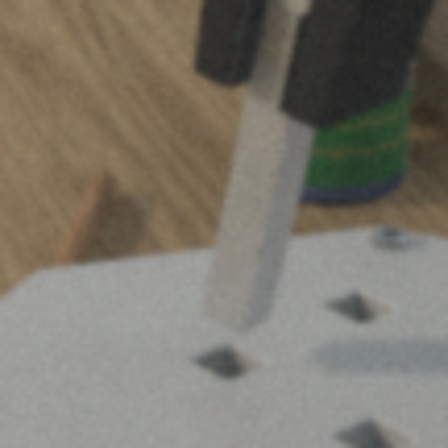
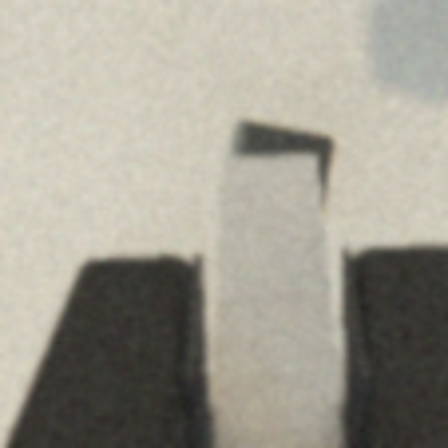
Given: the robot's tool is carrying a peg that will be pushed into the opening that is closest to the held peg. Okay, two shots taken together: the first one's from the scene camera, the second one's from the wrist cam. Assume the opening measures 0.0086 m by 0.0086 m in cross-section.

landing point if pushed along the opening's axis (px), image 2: (282, 163)

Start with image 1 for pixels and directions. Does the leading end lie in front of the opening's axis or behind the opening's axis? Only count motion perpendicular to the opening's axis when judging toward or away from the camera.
behind

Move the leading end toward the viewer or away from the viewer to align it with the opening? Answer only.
toward
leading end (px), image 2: (270, 199)

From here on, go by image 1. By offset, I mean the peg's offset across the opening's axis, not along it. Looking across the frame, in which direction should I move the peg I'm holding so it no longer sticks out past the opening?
To the left.

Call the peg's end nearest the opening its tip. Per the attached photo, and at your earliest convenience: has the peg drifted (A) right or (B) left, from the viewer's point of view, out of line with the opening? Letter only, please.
A
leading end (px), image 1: (235, 317)
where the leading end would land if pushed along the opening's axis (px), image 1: (233, 358)
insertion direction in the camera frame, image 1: [0.02, 0.92, 0.38]
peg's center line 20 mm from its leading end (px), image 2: (274, 312)

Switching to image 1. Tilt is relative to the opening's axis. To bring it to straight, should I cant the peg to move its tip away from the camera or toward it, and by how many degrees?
Tip toward the camera, 4°

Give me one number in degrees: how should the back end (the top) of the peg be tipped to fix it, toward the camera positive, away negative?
-4°

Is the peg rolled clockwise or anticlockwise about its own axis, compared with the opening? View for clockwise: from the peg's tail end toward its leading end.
anticlockwise

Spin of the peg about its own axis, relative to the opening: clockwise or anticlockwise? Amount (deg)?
10° anticlockwise
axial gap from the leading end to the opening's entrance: 7.2 mm
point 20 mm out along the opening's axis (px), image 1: (233, 242)
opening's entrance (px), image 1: (228, 360)
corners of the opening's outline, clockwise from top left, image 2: (238, 120), (336, 138), (321, 227), (225, 209)
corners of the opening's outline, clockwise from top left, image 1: (188, 358), (229, 342), (268, 362), (227, 379)
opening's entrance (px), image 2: (280, 174)

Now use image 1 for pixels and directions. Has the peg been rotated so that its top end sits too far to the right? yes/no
yes

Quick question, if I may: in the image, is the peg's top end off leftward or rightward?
It is off 9° rightward.
